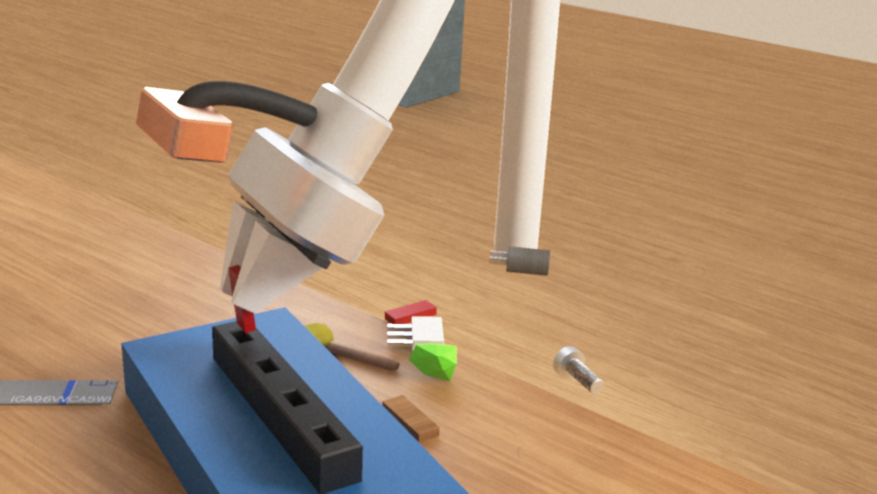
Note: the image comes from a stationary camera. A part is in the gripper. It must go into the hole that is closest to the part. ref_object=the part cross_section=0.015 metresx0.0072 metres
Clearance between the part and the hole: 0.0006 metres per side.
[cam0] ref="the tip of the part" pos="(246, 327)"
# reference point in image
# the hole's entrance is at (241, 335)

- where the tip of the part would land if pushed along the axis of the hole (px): (246, 337)
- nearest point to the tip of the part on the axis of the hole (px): (241, 325)
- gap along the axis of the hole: 7.2 mm
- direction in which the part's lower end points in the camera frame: [0.05, 0.90, 0.44]
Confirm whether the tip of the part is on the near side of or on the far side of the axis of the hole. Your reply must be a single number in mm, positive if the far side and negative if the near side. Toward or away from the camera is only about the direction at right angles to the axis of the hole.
-2.4
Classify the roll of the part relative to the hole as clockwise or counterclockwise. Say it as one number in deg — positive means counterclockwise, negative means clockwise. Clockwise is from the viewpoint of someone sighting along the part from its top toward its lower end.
0
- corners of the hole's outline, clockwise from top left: (230, 331), (242, 328), (252, 339), (240, 342)
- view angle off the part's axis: 61°
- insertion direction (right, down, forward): [-0.05, 0.91, 0.41]
